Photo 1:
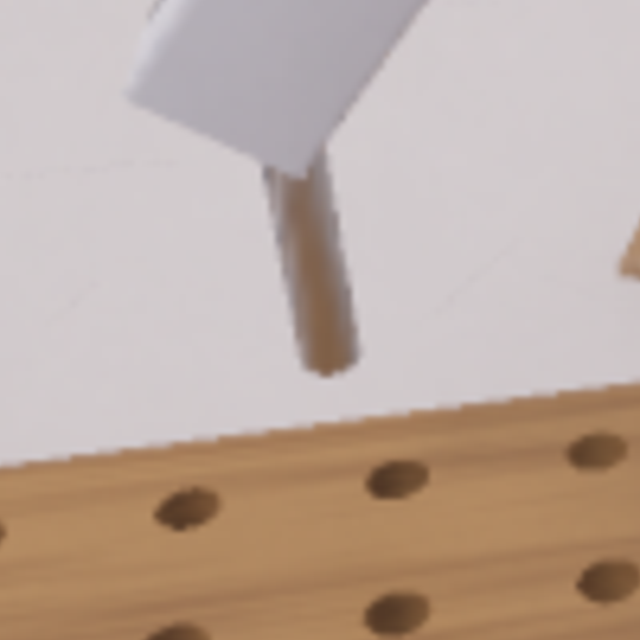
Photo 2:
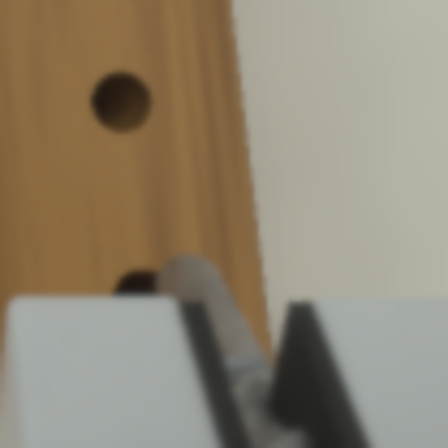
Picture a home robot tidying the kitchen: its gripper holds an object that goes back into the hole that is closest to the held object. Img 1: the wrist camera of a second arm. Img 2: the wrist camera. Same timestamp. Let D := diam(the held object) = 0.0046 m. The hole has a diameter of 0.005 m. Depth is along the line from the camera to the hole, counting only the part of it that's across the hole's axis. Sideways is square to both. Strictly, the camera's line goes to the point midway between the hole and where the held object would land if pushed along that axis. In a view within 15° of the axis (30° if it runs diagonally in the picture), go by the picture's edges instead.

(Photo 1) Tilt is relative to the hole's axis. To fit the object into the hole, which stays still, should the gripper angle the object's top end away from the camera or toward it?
Angle the top end 10 degrees away from the camera.

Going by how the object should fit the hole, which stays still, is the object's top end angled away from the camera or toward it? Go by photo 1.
The top end is angled 10 degrees toward the camera.

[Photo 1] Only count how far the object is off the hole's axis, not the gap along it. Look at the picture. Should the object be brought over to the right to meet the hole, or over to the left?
right

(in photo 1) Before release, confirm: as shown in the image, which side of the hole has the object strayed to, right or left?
Left
